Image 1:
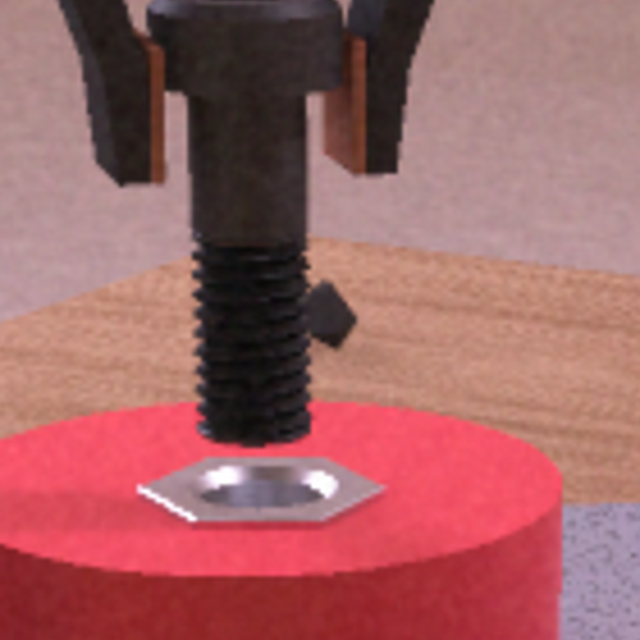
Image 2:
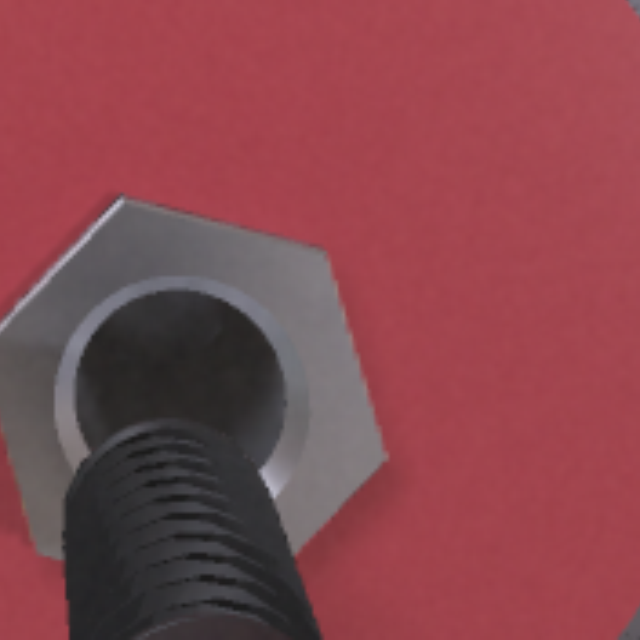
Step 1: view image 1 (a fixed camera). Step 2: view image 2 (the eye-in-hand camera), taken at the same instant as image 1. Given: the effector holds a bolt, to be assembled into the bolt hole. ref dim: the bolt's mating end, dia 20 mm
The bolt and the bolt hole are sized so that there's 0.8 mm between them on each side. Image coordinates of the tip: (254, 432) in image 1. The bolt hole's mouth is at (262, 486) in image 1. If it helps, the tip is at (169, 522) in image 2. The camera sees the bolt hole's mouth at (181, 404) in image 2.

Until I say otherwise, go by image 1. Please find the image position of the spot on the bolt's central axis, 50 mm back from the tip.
(247, 130)

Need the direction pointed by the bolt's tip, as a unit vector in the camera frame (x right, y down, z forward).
[-0.01, 0.91, 0.41]

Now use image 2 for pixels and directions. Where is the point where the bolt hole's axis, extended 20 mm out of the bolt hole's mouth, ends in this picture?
(203, 496)

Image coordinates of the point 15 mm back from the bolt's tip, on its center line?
(186, 609)

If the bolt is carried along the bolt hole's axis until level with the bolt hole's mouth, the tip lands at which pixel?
(159, 467)

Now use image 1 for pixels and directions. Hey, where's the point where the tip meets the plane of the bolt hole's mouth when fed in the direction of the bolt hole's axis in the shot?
(256, 497)

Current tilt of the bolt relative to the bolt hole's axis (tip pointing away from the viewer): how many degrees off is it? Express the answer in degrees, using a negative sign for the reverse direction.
0

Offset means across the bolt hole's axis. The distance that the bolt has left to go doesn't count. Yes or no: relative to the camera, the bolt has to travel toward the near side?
No

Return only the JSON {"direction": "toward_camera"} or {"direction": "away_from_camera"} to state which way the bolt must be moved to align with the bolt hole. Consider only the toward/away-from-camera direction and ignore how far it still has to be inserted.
{"direction": "away_from_camera"}

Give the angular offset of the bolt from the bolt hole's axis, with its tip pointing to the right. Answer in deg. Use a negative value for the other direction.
0

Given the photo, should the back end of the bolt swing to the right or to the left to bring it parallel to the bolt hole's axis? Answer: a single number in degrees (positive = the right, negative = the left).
0
